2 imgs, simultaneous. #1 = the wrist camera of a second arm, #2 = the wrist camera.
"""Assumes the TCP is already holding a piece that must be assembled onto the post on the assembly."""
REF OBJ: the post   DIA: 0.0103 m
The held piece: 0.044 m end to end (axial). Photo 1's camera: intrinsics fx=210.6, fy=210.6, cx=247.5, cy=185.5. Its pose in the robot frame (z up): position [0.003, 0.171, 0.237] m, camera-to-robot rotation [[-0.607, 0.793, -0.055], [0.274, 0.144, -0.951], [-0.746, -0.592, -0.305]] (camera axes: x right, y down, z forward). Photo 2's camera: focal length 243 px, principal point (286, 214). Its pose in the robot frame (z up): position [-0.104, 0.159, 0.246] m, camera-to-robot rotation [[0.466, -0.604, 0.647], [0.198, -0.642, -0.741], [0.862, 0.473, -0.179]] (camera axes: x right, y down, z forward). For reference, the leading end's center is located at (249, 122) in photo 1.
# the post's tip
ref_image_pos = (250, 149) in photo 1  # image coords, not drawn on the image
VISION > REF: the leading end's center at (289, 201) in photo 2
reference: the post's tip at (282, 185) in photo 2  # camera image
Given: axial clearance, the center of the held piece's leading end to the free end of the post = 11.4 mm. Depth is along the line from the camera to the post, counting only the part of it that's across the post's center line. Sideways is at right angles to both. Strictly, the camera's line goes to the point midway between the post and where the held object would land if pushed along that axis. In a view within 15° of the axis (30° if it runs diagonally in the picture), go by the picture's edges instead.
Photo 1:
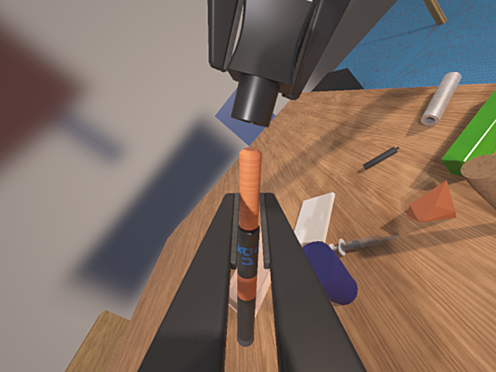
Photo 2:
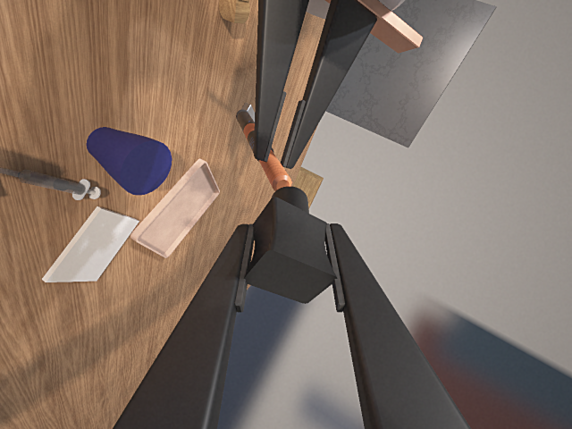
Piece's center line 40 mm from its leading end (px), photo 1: (275, 21)
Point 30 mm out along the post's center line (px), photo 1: (253, 74)
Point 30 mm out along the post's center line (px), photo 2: (302, 220)
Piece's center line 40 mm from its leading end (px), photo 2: (289, 270)
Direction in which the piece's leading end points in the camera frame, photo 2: [0.01, -0.64, 0.77]
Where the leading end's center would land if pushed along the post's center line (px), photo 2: (282, 189)
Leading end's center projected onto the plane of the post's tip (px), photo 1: (249, 147)
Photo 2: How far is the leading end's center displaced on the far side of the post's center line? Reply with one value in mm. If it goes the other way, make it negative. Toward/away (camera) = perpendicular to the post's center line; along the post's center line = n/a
2
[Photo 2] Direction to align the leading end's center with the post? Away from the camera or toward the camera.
Toward
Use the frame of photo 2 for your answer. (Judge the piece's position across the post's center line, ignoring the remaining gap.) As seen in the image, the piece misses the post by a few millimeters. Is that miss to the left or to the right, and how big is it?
To the left, 1 mm
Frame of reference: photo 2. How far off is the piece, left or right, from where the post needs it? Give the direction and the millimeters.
1 mm left
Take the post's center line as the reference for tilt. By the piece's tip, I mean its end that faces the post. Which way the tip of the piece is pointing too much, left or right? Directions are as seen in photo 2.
It points too much to the right.
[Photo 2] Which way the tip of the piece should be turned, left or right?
It should be turned to the left.
